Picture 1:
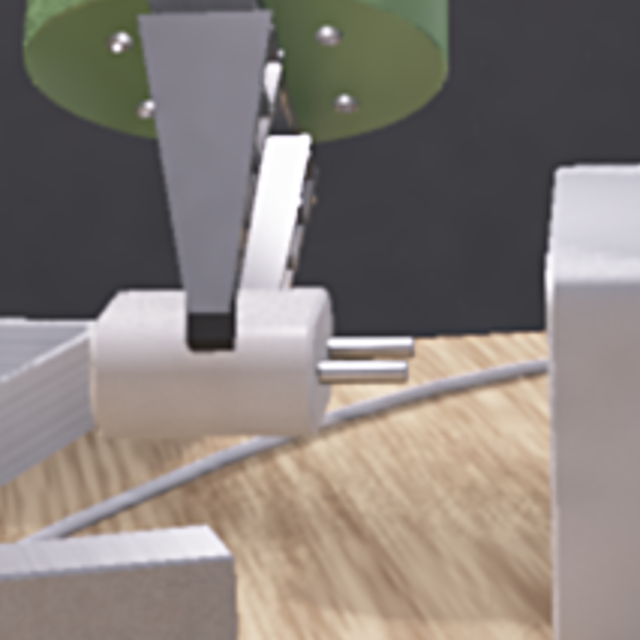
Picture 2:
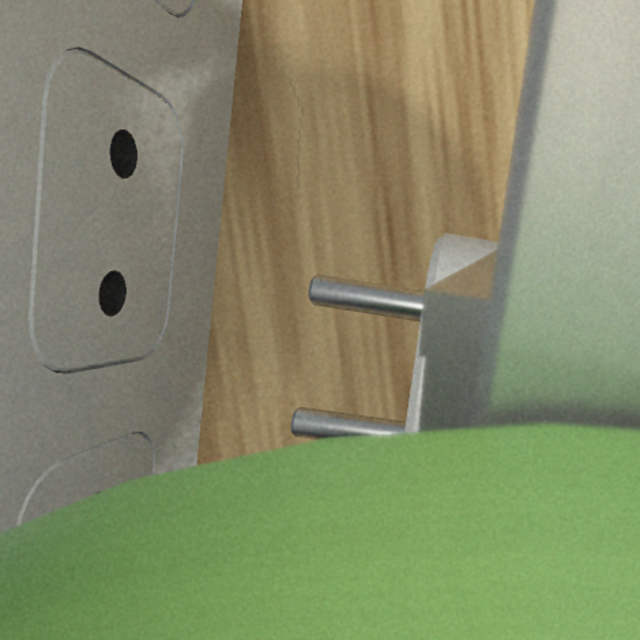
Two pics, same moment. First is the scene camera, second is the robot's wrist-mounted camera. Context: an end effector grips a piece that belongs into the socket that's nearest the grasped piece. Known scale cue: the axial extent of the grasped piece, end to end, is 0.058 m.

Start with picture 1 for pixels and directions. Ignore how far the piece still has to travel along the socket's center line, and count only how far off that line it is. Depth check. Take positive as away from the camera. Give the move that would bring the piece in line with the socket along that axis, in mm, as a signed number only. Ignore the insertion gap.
-13
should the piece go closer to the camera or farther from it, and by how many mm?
closer to the camera, 13 mm
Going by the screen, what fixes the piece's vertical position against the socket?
Bring it lower
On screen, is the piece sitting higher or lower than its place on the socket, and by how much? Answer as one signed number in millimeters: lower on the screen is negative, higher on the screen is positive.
+4 mm
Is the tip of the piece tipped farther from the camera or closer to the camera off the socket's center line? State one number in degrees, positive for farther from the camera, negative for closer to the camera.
0
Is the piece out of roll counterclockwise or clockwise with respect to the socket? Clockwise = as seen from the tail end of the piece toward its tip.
clockwise
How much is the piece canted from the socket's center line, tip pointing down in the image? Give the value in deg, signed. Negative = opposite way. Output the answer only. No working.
0
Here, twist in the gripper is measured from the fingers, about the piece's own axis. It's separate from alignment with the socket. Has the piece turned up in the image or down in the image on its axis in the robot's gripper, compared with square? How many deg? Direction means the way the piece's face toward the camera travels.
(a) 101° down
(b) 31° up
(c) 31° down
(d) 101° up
c
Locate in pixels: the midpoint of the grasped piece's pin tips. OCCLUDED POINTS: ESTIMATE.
(411, 359)
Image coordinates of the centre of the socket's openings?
(555, 380)
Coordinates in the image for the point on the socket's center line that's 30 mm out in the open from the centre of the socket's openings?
(390, 382)
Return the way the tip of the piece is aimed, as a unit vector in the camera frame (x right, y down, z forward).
[0.99, -0.02, -0.13]
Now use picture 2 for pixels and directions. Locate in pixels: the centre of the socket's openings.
(118, 224)
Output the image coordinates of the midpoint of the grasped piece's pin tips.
(303, 355)
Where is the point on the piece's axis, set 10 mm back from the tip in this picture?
(374, 366)
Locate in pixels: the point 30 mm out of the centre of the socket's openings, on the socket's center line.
(339, 261)
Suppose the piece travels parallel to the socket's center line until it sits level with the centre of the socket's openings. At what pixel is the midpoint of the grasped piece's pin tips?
(103, 325)
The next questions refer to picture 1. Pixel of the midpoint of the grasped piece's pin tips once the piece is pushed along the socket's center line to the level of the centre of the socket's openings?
(556, 357)
